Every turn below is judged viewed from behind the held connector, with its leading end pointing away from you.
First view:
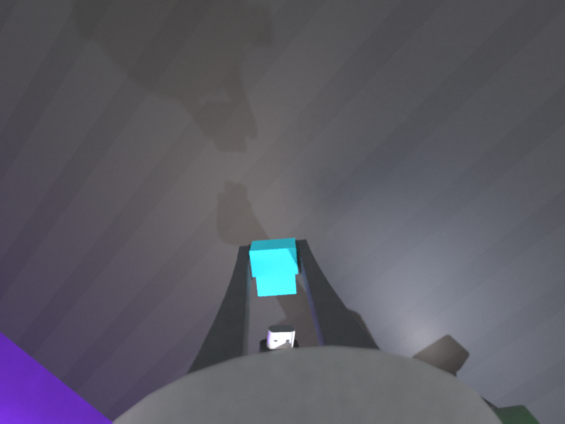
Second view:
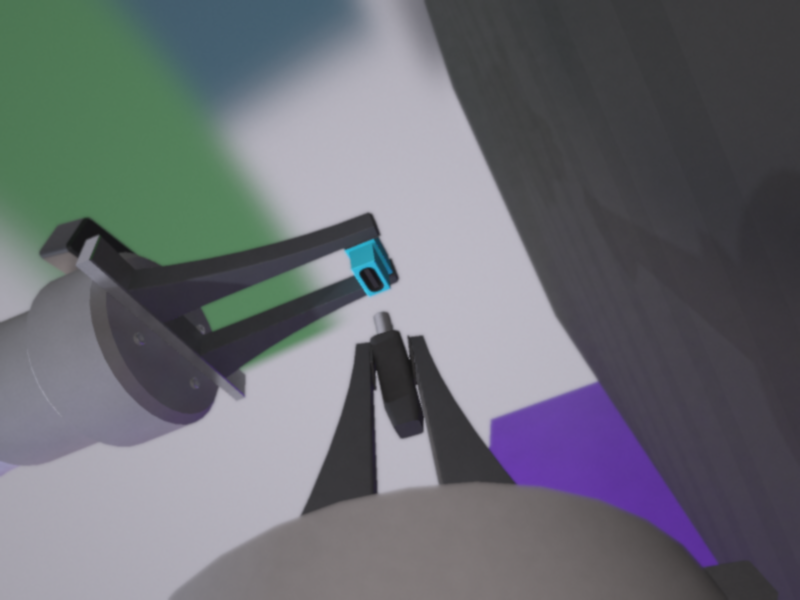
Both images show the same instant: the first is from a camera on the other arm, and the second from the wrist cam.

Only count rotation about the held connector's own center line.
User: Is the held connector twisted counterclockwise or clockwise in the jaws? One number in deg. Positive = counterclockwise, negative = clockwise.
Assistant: 7
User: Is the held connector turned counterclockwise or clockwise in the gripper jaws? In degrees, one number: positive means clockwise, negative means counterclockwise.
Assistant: -7
